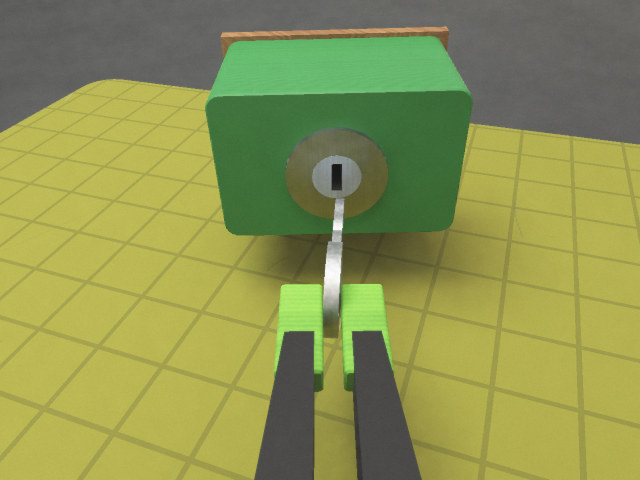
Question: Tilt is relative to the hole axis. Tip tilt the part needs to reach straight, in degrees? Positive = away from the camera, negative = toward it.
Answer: +7.3°
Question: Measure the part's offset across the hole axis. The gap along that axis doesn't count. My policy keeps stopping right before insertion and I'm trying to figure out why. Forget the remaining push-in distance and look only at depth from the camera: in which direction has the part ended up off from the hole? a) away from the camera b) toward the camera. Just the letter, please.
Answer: a
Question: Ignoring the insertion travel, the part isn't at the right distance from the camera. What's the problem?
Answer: It's too far from the camera.
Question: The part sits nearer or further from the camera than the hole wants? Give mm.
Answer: Further, 4.4 mm.
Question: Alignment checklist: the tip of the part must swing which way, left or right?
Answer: left
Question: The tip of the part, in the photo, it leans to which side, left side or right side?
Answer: right
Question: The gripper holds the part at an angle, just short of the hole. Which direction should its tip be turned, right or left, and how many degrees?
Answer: Left, 5.1 degrees
